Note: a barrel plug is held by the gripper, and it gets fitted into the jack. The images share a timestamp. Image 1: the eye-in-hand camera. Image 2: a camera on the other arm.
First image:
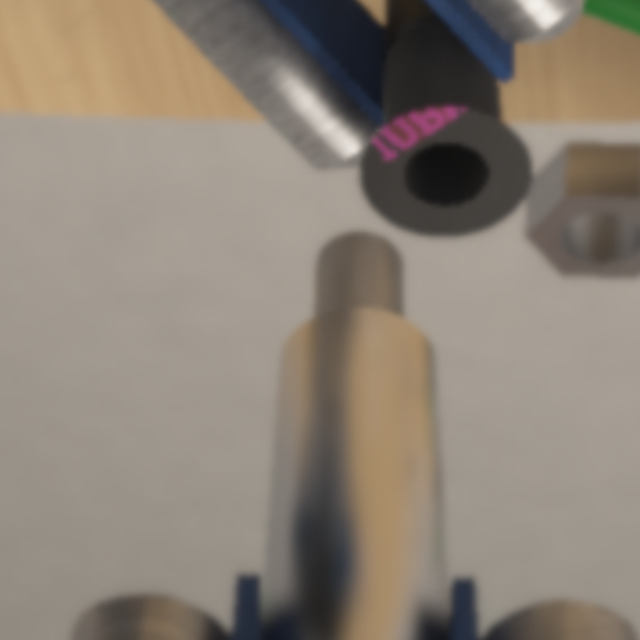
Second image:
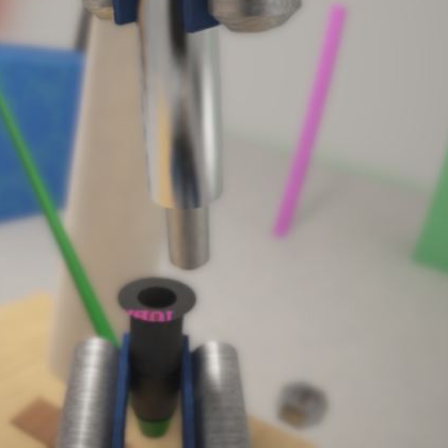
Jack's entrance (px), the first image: (446, 174)
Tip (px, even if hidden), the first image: (359, 258)
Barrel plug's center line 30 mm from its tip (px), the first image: (355, 608)
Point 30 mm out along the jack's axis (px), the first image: (463, 527)
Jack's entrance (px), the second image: (157, 297)
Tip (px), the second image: (189, 262)
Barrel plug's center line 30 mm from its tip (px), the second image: (178, 36)
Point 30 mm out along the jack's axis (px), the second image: (161, 97)
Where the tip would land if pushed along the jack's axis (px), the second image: (186, 313)
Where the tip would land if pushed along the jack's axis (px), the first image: (361, 170)
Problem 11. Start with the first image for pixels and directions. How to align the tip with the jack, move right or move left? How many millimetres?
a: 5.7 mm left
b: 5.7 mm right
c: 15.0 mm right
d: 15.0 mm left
b
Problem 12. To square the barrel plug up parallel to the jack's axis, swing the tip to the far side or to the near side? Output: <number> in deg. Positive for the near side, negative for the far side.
7
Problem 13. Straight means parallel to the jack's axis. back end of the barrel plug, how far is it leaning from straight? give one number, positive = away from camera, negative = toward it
-7°
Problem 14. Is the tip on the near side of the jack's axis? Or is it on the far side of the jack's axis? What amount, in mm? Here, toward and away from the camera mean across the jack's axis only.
Near side, 0.4 mm
